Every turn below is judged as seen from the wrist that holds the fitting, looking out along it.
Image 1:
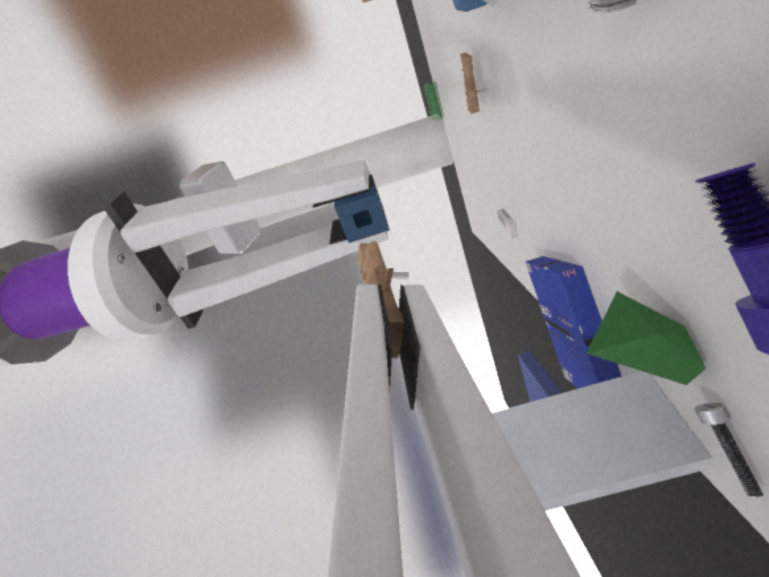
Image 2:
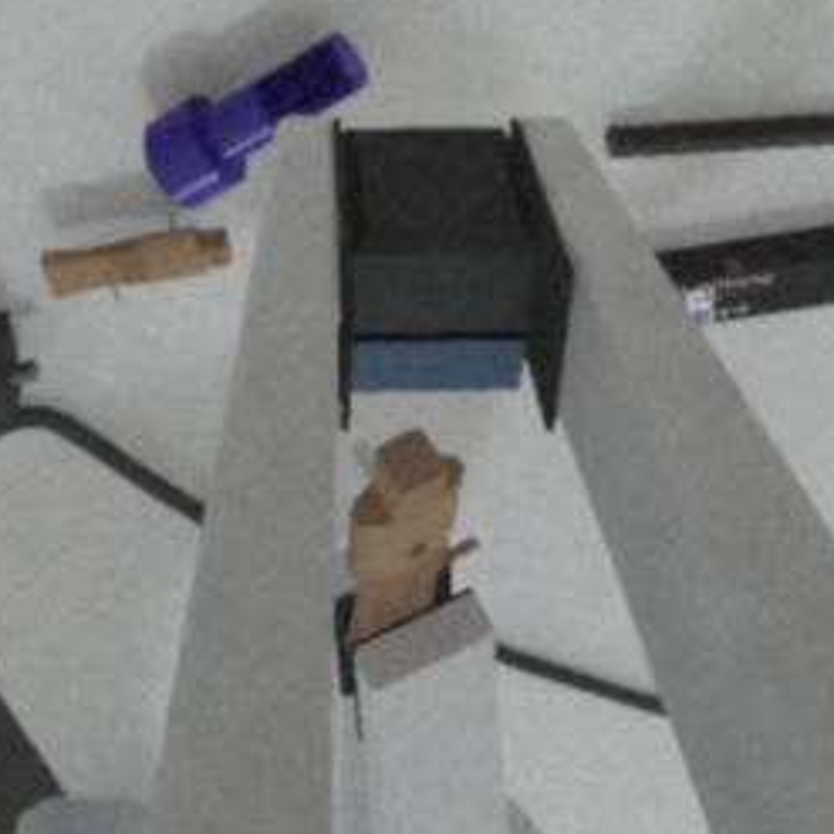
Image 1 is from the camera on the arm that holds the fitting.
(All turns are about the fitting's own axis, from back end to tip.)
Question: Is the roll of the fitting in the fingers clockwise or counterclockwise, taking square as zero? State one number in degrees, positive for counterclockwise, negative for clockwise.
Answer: -6
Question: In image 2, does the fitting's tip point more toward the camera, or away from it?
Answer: Toward
